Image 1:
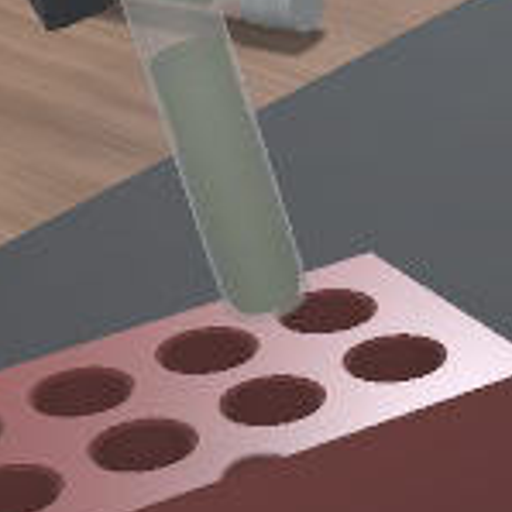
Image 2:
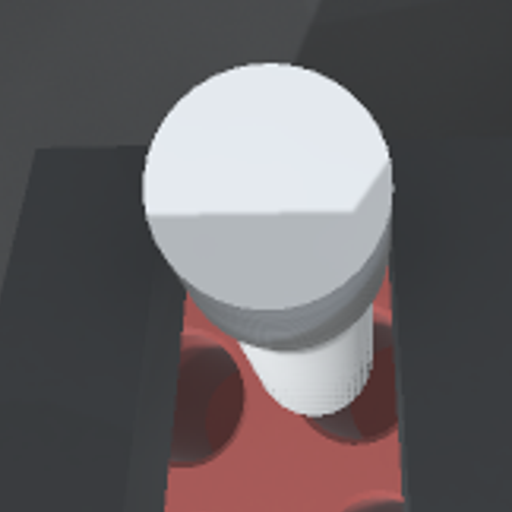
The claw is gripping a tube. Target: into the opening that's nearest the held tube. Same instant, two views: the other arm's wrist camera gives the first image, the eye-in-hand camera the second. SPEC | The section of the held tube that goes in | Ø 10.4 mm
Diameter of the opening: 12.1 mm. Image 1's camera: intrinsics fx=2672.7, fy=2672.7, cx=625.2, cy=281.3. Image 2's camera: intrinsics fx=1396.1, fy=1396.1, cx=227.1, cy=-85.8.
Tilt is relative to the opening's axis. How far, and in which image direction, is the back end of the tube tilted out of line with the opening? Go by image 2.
11° to the right

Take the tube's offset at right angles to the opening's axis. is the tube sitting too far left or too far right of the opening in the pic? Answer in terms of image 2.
too far left
